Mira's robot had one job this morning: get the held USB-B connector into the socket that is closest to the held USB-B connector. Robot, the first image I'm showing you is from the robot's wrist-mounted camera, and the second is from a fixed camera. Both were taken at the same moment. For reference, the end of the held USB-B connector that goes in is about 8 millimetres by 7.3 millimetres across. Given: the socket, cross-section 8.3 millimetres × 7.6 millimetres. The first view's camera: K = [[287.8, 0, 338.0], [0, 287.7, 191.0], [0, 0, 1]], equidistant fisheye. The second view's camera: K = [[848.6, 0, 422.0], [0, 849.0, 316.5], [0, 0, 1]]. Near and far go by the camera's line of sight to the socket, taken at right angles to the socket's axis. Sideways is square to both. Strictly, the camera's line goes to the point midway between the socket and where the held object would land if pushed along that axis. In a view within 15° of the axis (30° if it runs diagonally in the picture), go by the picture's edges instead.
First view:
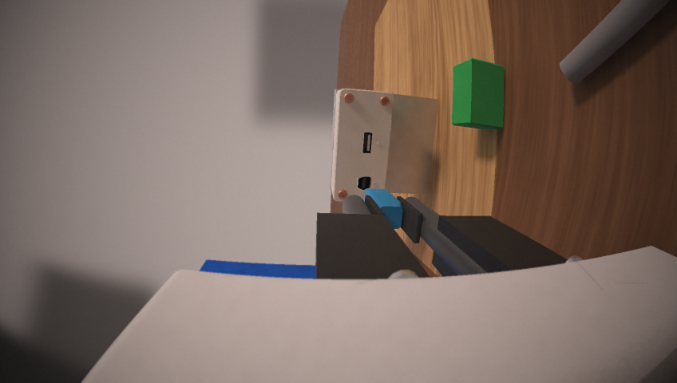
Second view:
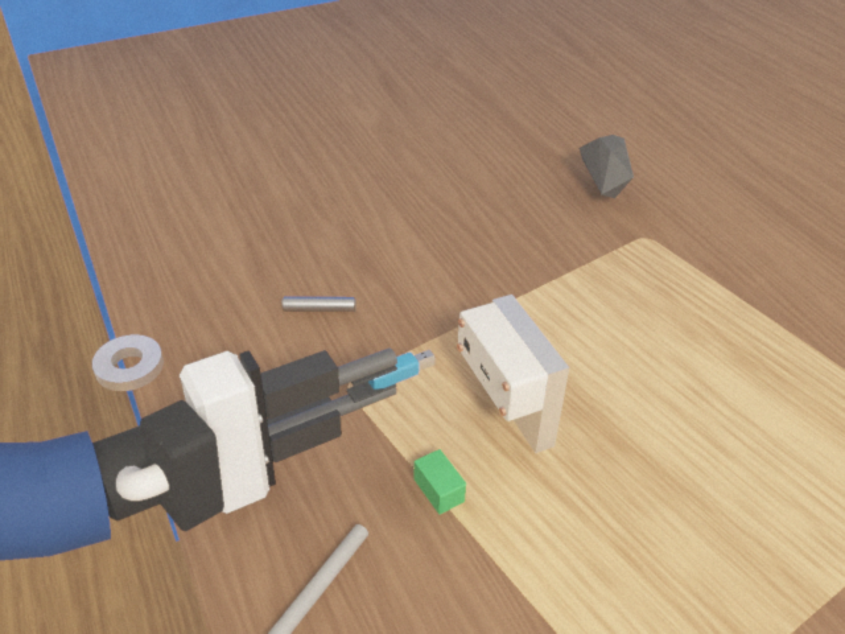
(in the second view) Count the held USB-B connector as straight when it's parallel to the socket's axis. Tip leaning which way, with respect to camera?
Away from the camera.
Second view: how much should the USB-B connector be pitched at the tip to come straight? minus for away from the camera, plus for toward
+5°
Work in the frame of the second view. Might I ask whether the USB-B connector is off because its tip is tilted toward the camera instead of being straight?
No
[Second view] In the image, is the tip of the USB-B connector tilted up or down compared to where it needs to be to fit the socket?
up
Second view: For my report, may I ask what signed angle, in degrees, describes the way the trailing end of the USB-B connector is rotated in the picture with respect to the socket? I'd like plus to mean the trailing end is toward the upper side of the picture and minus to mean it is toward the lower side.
-4°
